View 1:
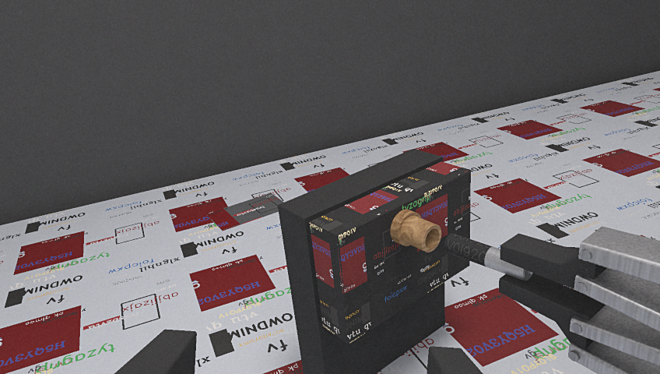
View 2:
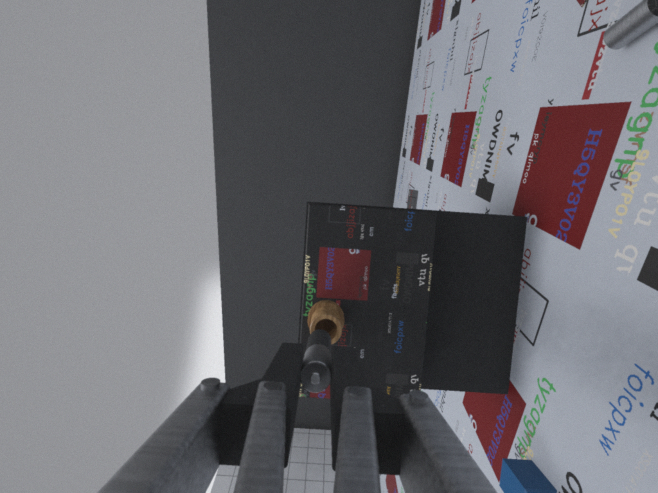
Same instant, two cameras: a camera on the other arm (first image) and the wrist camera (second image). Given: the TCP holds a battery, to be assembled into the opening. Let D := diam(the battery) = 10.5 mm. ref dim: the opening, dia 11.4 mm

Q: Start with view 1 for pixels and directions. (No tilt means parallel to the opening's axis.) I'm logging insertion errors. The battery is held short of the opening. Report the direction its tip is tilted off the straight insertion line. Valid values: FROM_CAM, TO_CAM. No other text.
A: TO_CAM
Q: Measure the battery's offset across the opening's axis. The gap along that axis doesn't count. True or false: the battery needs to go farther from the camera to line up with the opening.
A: True
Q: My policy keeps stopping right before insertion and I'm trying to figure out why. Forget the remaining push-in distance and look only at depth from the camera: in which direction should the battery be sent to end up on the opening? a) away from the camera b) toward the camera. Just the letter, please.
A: a
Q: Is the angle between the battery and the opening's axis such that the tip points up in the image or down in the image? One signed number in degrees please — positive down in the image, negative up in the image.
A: 3
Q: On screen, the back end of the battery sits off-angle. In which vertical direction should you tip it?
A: Down
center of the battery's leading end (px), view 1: (449, 242)
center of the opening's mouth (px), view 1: (432, 238)
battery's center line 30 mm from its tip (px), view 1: (501, 261)
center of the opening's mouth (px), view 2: (325, 330)
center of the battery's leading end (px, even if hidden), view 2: (319, 340)
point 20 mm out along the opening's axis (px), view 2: (325, 344)
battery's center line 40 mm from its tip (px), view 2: (316, 372)
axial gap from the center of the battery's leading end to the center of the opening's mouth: 12.5 mm
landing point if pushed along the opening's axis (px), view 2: (320, 331)
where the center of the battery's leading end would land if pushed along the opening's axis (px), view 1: (430, 234)
